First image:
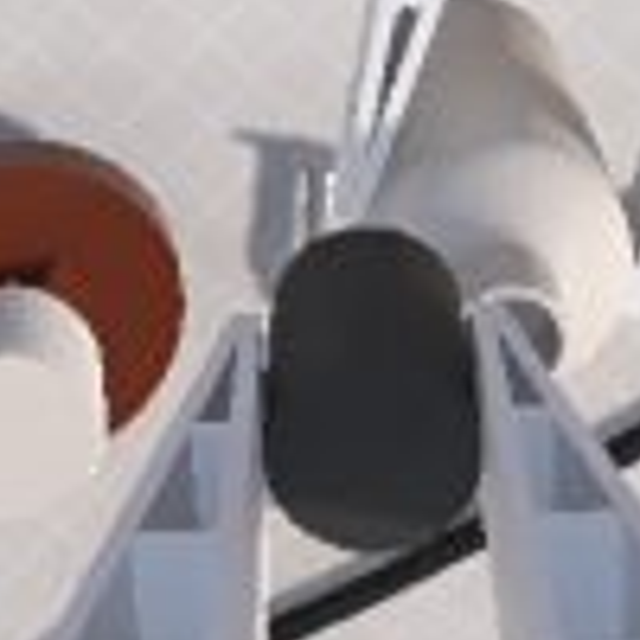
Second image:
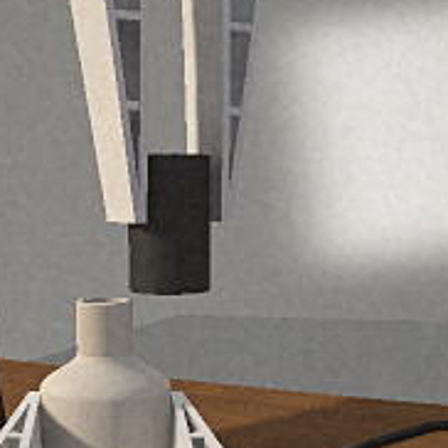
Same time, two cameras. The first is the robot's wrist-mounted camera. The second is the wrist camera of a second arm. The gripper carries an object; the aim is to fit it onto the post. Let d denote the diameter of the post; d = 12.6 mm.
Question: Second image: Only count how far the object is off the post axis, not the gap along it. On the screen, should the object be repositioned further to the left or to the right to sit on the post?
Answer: It should be repositioned further to the left.
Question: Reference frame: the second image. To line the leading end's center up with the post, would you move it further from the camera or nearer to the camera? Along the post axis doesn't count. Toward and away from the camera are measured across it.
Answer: Nearer
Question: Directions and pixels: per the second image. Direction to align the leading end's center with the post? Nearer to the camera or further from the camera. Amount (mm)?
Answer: 1.3 mm nearer
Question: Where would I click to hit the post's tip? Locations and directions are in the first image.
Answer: [510, 345]
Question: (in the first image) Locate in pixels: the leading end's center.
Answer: [366, 313]
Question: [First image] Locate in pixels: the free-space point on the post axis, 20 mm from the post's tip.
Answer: [528, 436]
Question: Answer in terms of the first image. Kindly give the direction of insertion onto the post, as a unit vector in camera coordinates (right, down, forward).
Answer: [-0.01, -0.28, 0.96]
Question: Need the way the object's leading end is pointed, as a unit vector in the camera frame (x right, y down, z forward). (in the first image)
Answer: [-0.01, -0.28, 0.96]
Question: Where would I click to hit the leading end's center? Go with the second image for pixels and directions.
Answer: [169, 290]
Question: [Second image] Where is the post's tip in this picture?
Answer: [104, 300]
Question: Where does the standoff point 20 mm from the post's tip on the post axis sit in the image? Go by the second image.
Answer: [103, 210]
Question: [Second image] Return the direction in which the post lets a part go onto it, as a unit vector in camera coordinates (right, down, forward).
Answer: [0.01, 1.00, 0.09]
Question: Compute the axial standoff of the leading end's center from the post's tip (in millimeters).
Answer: 1.9
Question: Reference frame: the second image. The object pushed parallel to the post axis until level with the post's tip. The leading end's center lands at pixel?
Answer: [169, 299]
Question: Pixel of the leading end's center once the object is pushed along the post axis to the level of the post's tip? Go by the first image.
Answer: [366, 305]
